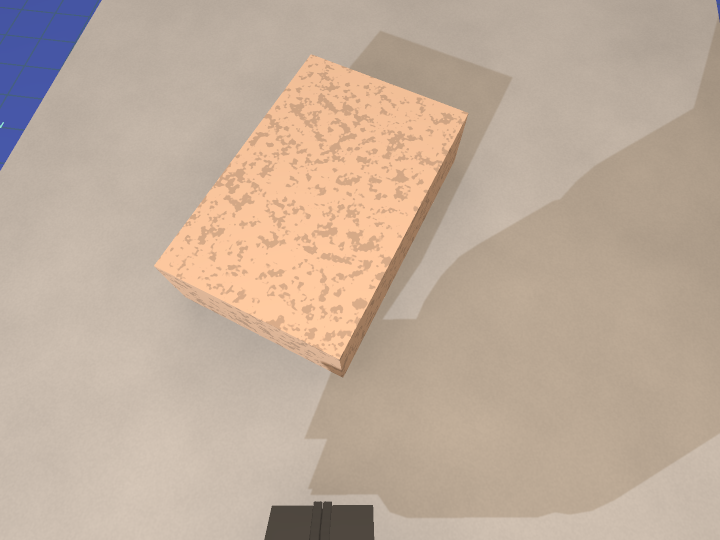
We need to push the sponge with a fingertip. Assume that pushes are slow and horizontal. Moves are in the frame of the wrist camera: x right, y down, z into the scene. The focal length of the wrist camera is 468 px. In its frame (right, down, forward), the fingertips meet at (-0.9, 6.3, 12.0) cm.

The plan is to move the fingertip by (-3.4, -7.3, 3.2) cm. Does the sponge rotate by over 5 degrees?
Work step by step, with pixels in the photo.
The push goes from (323, 515) to (226, 239).
In the photo, it goes mostly up.
The center of mass is at (326, 205). Projected to the push's height, it's at (326, 210).
The push's line passes left of the center of mass.
Pushing up, left of the center of mass, turns it clockwise.
Answer: Yes
